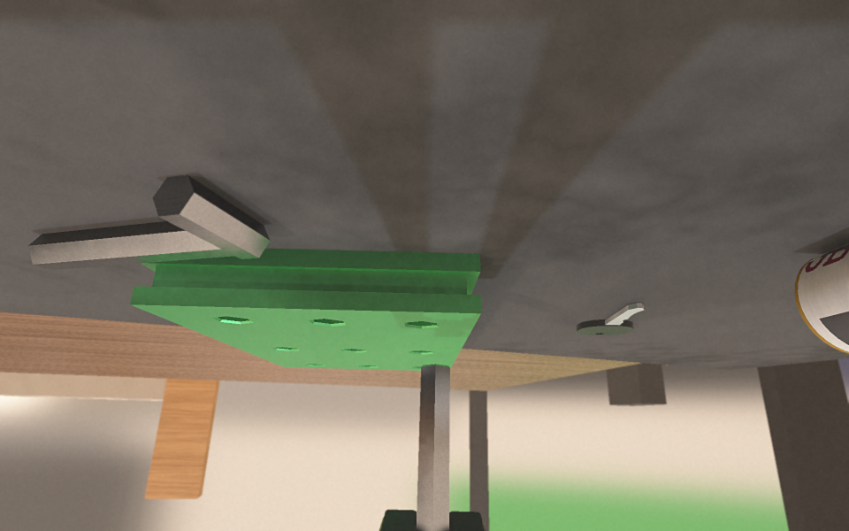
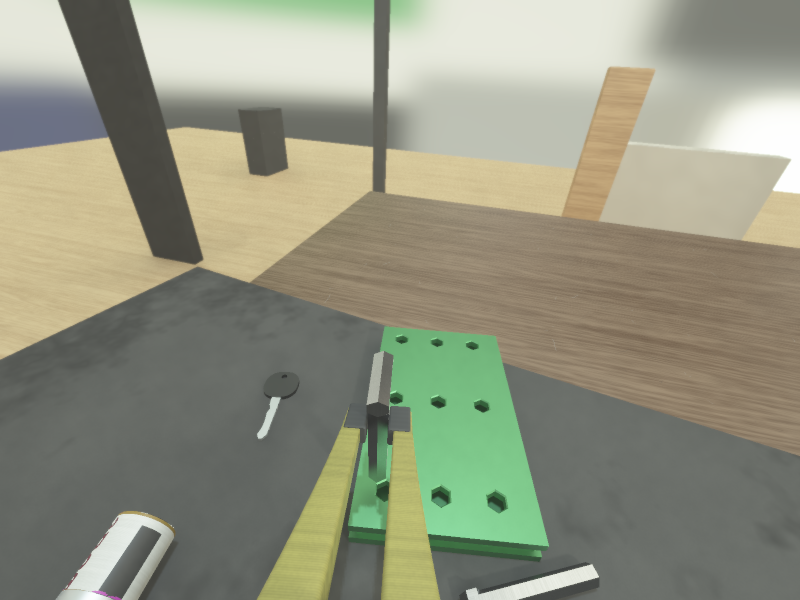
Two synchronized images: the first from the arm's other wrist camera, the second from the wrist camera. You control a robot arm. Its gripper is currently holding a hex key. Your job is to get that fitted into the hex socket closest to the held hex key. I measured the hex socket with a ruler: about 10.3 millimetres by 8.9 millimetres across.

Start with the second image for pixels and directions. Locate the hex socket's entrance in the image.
[385, 489]
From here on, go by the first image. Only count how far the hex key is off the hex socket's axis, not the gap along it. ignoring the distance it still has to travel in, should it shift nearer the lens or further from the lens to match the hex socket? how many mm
nearer the lens, 1.5 mm
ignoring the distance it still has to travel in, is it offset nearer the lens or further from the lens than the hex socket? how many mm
further from the lens, 1.5 mm
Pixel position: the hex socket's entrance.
[421, 325]
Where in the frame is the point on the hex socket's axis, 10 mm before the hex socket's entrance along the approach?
[421, 359]
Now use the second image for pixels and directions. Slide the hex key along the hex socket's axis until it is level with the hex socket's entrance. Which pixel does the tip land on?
[377, 486]
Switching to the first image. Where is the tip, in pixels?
[435, 366]
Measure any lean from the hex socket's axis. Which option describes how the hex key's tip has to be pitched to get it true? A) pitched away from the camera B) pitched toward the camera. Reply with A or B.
B
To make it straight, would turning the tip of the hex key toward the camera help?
Yes
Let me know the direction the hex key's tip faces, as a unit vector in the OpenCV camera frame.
[0.03, -0.92, 0.39]
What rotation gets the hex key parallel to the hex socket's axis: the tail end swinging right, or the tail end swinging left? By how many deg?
0°
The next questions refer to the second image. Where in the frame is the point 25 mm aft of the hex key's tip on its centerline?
[378, 445]
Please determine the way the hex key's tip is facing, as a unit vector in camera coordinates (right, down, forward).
[-0.05, 0.80, 0.60]
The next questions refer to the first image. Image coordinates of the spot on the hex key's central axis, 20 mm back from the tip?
[434, 439]
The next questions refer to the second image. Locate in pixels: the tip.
[377, 473]
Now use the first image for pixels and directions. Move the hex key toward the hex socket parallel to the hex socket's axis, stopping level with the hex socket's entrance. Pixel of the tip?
[436, 326]
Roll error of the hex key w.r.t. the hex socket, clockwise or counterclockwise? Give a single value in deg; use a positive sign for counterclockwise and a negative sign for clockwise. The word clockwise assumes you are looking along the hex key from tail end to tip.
2
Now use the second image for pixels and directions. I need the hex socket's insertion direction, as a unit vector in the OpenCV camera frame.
[-0.05, 0.84, 0.54]
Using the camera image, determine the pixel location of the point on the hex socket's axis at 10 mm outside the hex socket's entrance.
[386, 478]
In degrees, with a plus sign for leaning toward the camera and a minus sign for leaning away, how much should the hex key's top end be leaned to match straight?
-4°
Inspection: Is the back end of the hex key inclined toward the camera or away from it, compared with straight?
The back end is inclined 4° toward the camera.
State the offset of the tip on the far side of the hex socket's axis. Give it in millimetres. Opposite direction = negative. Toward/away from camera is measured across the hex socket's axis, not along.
1.7
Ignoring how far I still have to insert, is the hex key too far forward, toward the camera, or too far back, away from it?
It's too far back.
